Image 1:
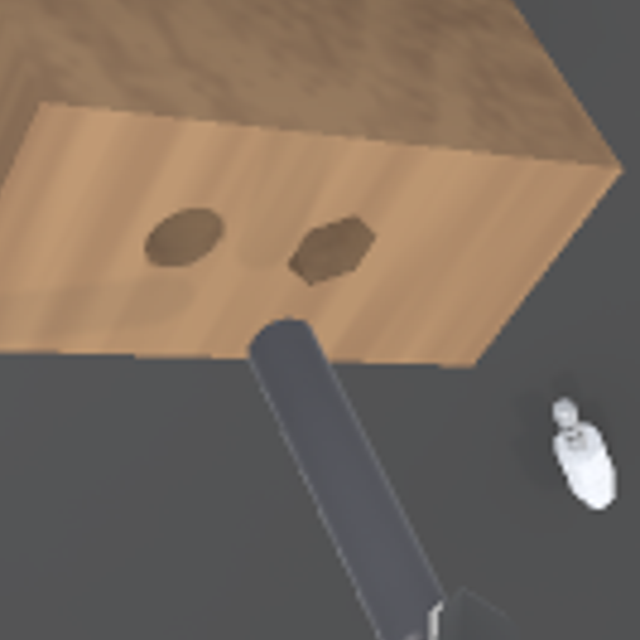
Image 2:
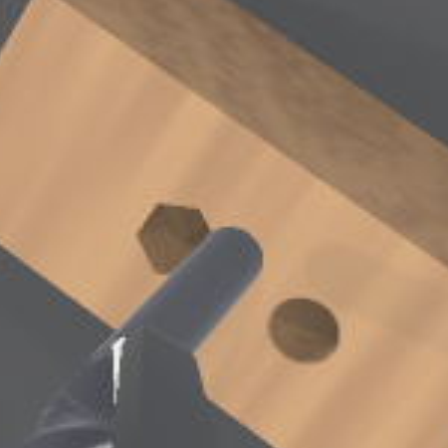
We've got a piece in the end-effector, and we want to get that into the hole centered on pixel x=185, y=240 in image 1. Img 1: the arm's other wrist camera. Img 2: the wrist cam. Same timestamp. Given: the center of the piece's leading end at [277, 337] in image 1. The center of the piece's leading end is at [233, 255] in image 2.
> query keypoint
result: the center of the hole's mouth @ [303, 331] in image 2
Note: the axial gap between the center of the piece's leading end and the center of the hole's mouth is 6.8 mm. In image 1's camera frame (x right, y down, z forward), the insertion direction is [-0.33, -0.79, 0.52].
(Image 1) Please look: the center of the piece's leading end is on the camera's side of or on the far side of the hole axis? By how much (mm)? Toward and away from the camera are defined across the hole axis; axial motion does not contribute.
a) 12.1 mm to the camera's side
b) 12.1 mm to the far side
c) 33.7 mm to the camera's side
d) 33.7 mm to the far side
b
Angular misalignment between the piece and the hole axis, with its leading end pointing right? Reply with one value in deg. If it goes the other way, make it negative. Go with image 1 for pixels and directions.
0
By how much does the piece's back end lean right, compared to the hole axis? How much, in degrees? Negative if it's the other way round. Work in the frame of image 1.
0
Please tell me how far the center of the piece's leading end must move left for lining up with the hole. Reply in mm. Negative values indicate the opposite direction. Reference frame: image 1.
4.2
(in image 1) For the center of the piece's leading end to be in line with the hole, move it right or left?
left
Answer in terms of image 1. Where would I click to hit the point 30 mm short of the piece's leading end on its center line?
[392, 577]
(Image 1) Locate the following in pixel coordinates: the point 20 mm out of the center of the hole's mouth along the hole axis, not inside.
[256, 395]
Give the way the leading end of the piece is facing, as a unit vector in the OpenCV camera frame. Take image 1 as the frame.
[-0.33, -0.79, 0.52]
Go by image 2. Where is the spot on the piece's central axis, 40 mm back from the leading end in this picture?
[109, 393]
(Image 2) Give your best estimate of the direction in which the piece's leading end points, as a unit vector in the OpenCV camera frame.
[0.46, -0.31, 0.83]
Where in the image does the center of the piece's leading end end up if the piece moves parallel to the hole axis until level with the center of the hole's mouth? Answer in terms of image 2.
[250, 236]
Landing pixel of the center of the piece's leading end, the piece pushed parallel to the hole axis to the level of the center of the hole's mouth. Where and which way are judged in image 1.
[253, 288]
